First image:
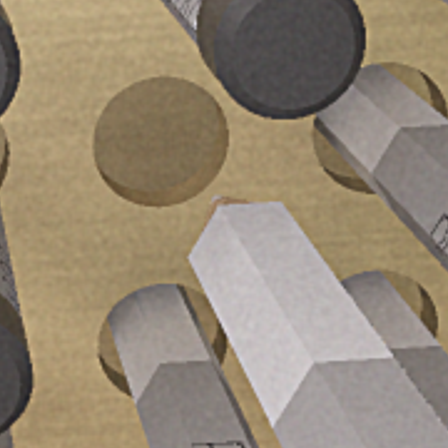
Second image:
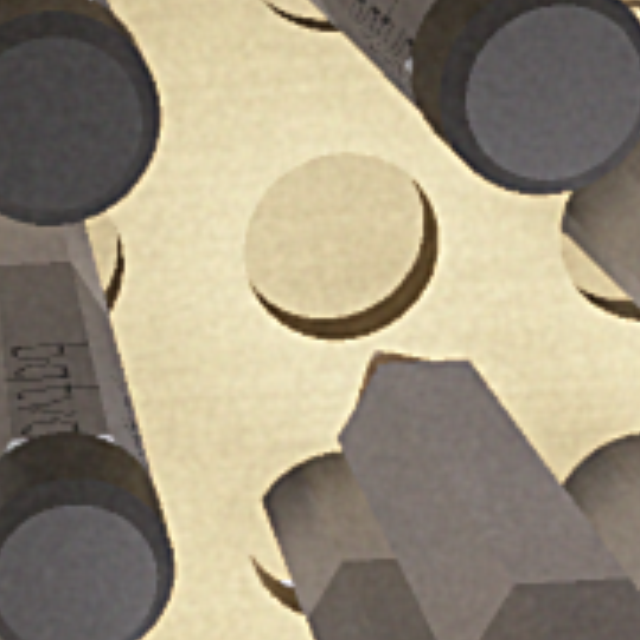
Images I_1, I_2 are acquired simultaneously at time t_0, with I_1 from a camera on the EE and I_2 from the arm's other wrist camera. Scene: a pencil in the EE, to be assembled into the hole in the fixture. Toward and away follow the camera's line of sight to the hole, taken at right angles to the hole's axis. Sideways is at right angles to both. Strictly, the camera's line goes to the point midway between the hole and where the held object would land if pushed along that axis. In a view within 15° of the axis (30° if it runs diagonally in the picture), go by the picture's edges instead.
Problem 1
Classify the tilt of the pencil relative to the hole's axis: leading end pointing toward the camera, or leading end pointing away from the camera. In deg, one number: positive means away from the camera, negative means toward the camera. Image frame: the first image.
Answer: 0.0
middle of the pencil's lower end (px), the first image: [216, 200]
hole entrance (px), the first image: [160, 142]
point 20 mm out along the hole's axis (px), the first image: [195, 205]
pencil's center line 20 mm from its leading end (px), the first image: [266, 282]
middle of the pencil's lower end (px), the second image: [378, 357]
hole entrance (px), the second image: [341, 248]
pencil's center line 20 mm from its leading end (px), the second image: [448, 473]
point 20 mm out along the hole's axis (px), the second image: [397, 332]
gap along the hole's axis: 22 mm
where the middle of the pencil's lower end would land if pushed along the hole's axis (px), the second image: [320, 262]
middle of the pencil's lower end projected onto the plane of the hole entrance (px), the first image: [175, 132]
